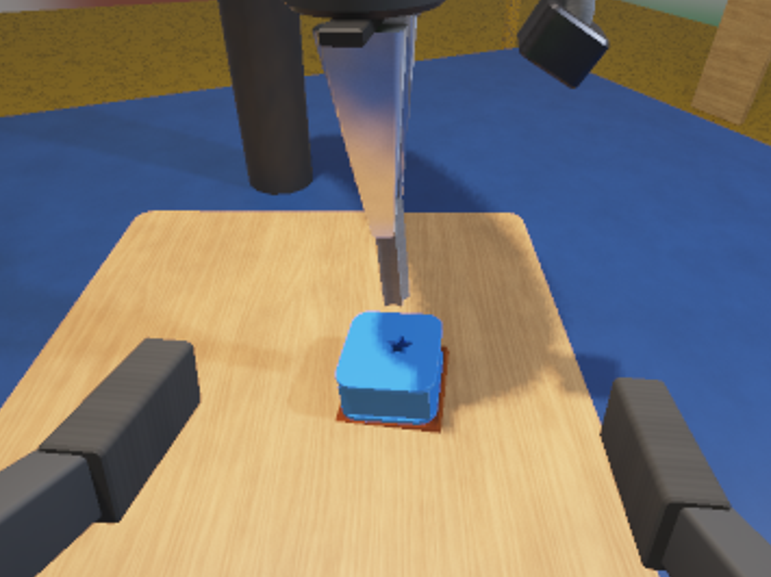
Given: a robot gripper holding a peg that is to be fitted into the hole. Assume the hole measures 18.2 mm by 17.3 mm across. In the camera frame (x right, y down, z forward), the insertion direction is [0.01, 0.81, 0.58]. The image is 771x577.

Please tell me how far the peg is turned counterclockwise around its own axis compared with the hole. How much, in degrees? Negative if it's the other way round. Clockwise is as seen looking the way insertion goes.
0.0
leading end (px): (395, 298)
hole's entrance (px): (399, 345)
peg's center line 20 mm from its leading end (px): (392, 273)
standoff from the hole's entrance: 40 mm
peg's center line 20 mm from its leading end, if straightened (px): (393, 273)
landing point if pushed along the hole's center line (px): (399, 345)
